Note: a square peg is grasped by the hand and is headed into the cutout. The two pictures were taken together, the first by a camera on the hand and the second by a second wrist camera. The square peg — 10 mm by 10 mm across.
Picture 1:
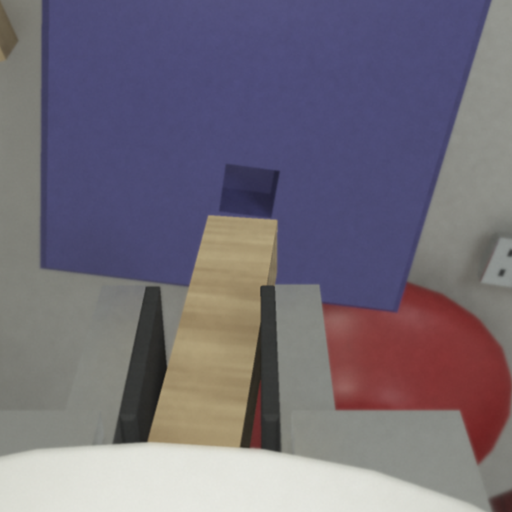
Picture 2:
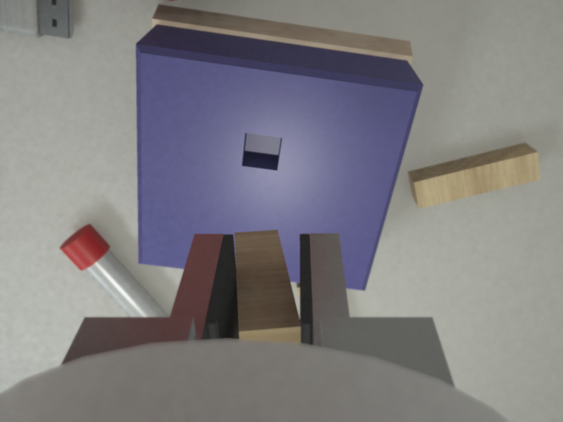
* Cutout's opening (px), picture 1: [248, 191]
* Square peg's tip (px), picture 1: [243, 243]
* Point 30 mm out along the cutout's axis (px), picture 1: [247, 277]
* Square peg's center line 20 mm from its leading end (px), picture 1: [222, 345]
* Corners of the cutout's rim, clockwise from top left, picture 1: [225, 163], [279, 170], [271, 218], [218, 211]
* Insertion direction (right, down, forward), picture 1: [0.02, -0.52, 0.85]
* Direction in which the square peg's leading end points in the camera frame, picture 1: [0.14, -0.66, 0.73]
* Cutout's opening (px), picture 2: [261, 152]
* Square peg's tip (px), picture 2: [257, 250]
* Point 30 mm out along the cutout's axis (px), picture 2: [254, 206]
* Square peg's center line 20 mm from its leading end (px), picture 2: [262, 293]
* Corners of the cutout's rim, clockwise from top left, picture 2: [245, 132], [282, 137], [277, 170], [241, 166]
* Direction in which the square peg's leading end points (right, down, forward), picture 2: [-0.11, -0.35, 0.93]
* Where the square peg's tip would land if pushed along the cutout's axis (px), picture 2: [264, 180]
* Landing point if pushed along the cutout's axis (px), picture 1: [245, 147]
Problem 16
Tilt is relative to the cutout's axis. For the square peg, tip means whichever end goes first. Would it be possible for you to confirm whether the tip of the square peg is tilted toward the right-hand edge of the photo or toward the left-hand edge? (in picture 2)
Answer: It is tilted toward the left-hand edge.
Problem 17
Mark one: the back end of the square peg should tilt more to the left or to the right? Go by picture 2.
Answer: left
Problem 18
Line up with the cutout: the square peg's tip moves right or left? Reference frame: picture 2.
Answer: Left
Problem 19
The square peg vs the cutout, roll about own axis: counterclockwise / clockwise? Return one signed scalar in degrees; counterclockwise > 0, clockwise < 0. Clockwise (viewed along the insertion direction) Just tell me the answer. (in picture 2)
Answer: 9
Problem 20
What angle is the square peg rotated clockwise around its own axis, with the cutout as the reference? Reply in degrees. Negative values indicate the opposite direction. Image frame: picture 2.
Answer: -9
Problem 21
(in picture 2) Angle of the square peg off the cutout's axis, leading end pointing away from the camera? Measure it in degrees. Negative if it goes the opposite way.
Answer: 12
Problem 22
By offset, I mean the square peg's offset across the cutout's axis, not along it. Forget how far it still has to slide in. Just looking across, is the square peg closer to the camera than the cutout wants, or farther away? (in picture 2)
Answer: farther away
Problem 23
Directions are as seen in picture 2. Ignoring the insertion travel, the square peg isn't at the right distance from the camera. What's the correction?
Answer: Bring it closer to the camera.
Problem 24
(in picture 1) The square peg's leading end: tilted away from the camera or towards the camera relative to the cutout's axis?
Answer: Towards
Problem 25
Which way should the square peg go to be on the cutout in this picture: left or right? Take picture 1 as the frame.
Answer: right
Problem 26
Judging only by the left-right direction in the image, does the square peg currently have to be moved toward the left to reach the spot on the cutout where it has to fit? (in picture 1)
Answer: No
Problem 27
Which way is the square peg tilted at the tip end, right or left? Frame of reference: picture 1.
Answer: Right
